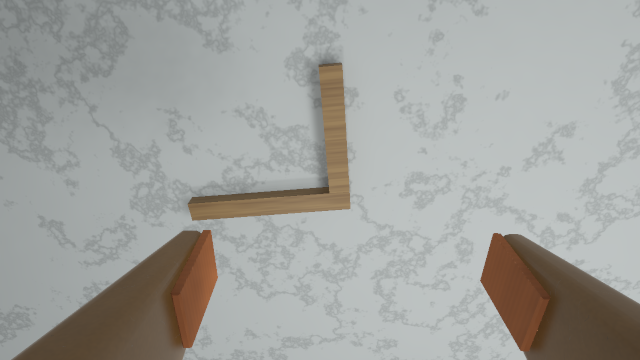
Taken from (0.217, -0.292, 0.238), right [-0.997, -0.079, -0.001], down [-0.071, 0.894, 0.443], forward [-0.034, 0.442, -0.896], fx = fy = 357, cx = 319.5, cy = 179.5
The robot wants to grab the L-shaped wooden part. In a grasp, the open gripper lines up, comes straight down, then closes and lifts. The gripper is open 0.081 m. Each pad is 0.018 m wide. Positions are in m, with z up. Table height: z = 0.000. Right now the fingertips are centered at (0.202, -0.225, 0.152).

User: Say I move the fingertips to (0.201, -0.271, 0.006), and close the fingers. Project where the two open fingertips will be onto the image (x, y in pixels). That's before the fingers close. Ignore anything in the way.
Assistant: (277, 42) and (410, 44)

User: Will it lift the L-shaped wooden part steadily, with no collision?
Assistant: No.

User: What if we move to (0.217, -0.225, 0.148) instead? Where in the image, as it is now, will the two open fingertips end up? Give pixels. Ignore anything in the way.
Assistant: (168, 242) and (431, 245)

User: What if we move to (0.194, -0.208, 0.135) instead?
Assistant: (252, 264) and (475, 266)

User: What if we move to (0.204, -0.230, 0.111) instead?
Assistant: (236, 179) and (442, 181)

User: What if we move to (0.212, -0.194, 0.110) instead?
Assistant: (221, 249) and (405, 251)

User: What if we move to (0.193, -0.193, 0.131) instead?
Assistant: (255, 287) and (463, 289)

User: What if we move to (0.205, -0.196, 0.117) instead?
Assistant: (233, 256) and (426, 259)
